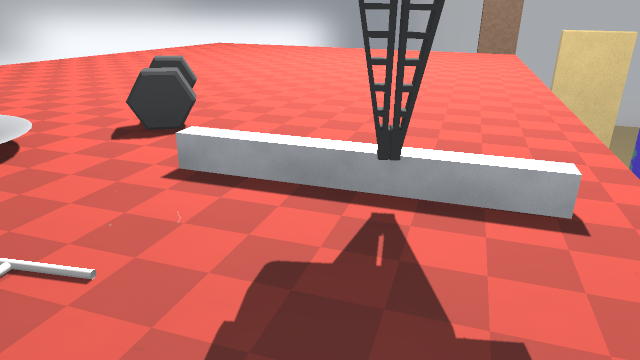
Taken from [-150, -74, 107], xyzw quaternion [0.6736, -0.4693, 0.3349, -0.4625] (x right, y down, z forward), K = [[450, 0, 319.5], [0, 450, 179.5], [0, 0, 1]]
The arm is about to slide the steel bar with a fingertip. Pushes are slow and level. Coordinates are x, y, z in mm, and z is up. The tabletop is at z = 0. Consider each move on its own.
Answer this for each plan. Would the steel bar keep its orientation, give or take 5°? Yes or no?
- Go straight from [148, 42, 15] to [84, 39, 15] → No
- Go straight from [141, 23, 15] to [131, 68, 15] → Yes
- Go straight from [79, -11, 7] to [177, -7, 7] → No
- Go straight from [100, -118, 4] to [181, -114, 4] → No
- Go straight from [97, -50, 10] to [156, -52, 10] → No
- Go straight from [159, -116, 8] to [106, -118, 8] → No
